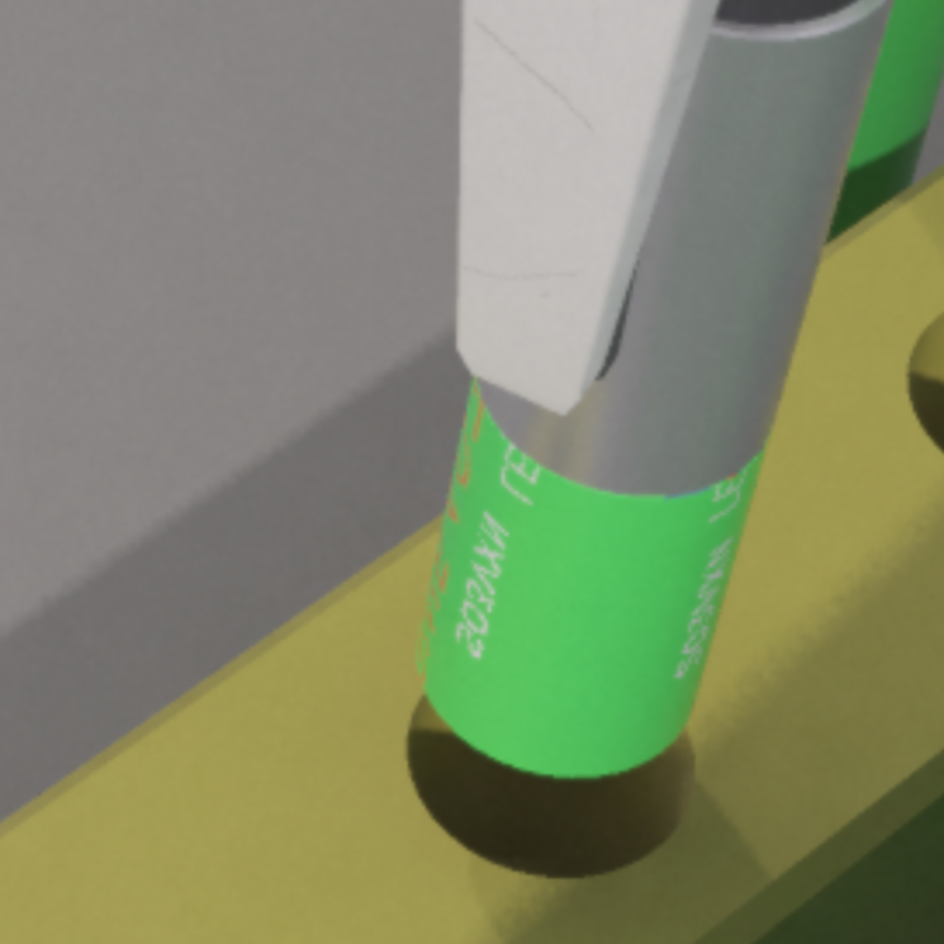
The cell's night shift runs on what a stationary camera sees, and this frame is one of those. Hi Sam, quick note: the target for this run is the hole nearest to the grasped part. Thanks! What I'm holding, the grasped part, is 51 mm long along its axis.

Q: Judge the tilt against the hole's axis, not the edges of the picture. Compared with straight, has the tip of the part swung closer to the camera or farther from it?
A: closer
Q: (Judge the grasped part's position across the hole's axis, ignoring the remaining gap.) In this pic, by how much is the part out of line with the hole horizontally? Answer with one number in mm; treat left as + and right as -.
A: +1 mm
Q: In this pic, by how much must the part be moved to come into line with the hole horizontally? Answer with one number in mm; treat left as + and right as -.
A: -1 mm
